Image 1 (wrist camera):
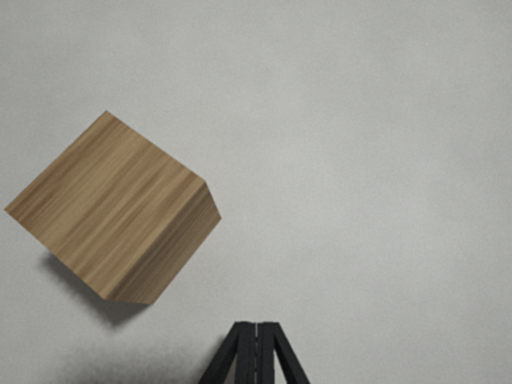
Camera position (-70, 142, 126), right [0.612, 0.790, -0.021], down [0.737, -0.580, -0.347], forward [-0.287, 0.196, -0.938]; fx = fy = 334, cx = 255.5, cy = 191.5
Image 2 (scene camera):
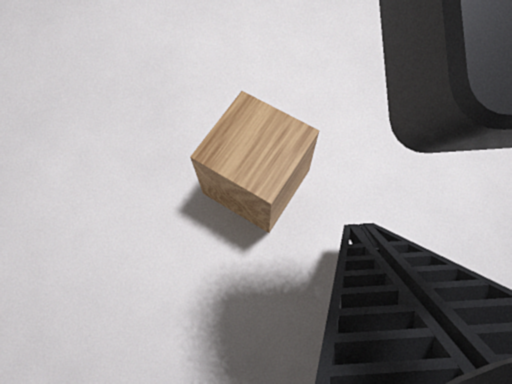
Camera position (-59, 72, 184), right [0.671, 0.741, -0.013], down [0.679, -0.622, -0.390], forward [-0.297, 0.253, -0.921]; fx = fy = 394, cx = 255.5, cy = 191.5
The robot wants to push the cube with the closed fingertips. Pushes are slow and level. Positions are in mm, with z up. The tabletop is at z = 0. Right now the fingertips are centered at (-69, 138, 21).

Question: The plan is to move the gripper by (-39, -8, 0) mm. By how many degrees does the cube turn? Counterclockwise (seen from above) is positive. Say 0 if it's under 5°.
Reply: 0

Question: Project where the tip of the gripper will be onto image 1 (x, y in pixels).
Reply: (162, 242)
